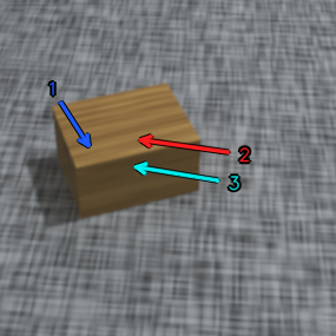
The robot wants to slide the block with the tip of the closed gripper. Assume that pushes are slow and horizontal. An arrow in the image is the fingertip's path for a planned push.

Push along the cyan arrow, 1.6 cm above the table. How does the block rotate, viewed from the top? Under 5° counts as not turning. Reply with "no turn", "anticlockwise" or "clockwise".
no turn
